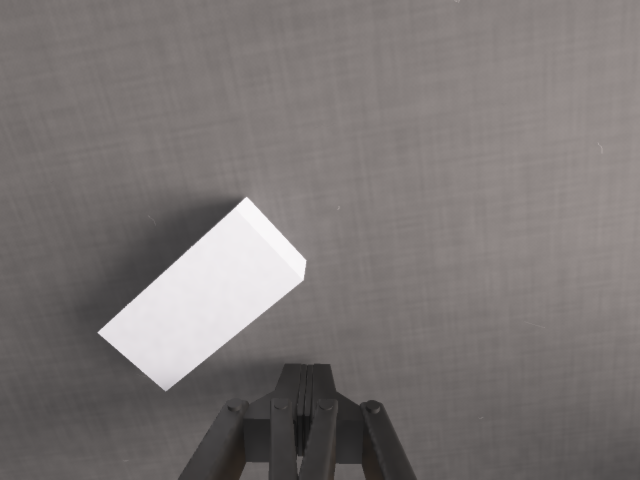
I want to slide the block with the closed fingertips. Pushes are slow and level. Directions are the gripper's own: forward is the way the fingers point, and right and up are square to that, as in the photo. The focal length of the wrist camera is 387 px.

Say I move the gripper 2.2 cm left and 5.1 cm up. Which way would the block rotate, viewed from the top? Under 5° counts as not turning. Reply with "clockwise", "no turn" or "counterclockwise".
counterclockwise

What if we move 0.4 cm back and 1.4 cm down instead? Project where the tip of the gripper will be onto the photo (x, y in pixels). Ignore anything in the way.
(307, 419)

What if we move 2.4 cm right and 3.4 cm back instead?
(379, 453)

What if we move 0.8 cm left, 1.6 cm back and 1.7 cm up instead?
(280, 370)

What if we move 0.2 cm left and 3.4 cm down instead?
(303, 451)
